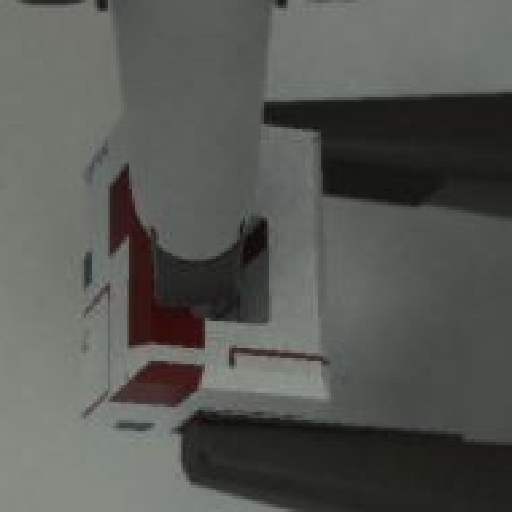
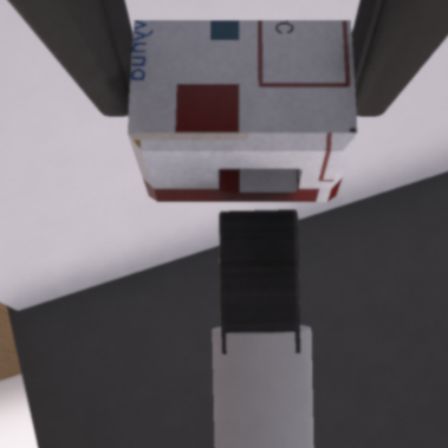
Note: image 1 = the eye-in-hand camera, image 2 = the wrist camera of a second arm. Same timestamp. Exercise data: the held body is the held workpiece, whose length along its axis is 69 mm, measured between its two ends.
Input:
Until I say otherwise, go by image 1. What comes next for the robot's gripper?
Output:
Swing the held workpiece's tail end 19 deg right, pivoting on its tip. Turn it 4 deg clockwise, as seen from its tail end. Move the held workpiece 4.7 mm right. Then guide it straight in.
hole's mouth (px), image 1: (230, 266)
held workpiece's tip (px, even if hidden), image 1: (194, 251)
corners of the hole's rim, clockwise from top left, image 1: (189, 206), (267, 216), (271, 326), (190, 317)
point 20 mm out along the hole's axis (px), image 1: (310, 186)
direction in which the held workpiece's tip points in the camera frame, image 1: [0.03, 0.31, 0.95]
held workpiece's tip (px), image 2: (258, 210)
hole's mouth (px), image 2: (259, 180)
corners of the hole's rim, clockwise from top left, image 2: (216, 168), (302, 168), (298, 192), (218, 192)
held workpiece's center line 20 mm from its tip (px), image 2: (261, 348)
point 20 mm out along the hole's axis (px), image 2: (260, 321)
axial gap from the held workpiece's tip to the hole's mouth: 2.7 mm
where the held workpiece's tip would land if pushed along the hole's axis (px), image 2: (258, 193)
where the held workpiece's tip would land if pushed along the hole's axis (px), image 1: (184, 261)
